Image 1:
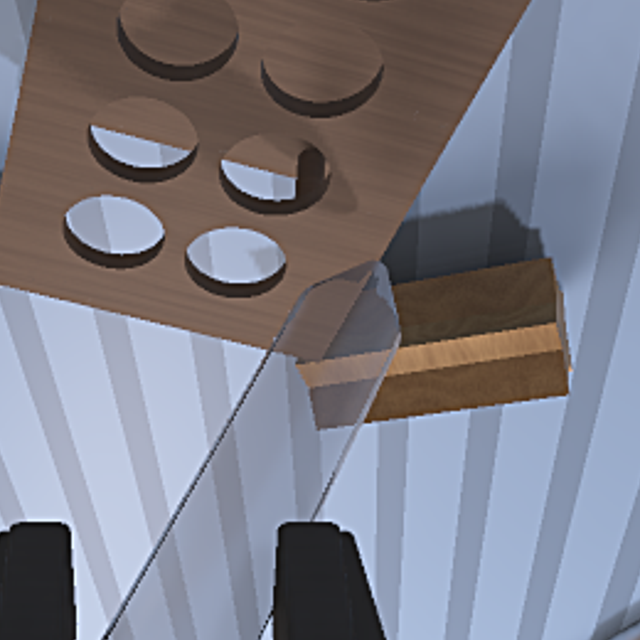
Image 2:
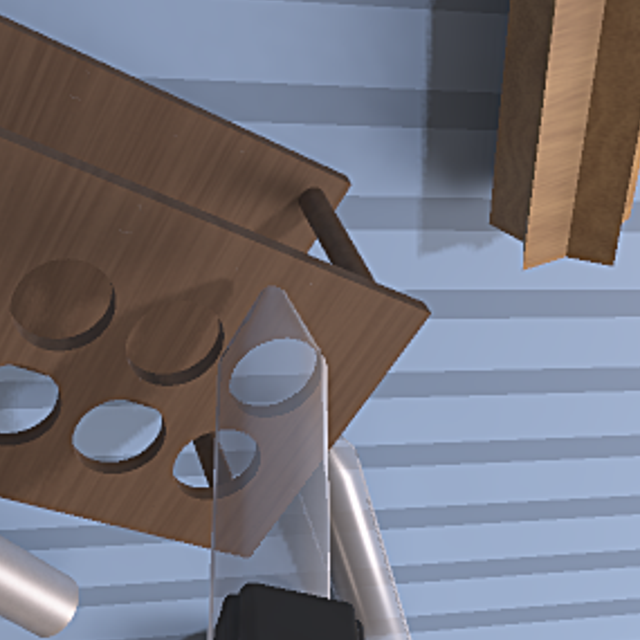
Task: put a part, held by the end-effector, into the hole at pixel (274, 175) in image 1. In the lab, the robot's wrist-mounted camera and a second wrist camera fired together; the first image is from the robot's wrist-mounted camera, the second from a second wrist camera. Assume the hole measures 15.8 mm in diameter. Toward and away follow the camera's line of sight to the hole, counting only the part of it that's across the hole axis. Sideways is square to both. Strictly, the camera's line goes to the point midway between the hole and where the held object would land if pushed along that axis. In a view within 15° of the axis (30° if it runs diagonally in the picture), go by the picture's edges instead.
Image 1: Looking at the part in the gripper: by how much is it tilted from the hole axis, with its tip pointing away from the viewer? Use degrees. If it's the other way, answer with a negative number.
+13
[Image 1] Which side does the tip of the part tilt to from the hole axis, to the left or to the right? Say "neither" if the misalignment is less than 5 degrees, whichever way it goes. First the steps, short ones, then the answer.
Tip at [374, 271]
50 mm back along its center line: [254, 501]
If it were straight, that would be at [363, 574]
The difference has a component of 113.9 px to the left
At about 8.33 px/mm, that's 113.9 / 8.33 = 13.7 mm
Its back end leans asin(13.7 / 50) = 16° that way, so its tip points to the right
=> Right
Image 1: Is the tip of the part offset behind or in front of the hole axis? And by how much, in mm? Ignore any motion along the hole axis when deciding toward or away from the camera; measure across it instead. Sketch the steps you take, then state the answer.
Image 1: tip at [374, 271], hole at [274, 175]
Image 2: tip at [272, 295], hole at [175, 344]
Let g be the gap along the axis, d the offset away from image 1's camera, and s the offset to the right in image 1
s ≈ 14.9 mm
In image 1 it looks 12.3 mm out along the axis: 0.69 g + 0.72 d - 0.04 s = 12.3
In image 2 it looks 15.7 mm across the axis (right is positive): 0.88 d + 0.48 s = 15.7
Solving: g = 8.6 mm, d = 9.7 mm
=> Behind, 9.7 mm
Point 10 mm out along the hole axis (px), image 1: [269, 227]
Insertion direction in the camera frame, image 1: [0.13, -0.84, 0.53]
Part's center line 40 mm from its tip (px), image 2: [270, 528]
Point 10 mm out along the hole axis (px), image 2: [190, 383]
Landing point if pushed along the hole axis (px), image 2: [257, 263]
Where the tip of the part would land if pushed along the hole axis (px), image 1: [376, 227]
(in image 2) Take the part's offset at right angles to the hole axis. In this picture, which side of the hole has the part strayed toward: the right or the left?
It has strayed toward the right.
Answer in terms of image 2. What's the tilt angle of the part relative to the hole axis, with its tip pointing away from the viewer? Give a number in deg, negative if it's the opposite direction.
-7
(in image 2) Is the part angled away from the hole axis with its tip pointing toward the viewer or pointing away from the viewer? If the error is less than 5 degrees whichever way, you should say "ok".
Toward
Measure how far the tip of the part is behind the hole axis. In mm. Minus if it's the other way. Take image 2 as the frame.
-7.3
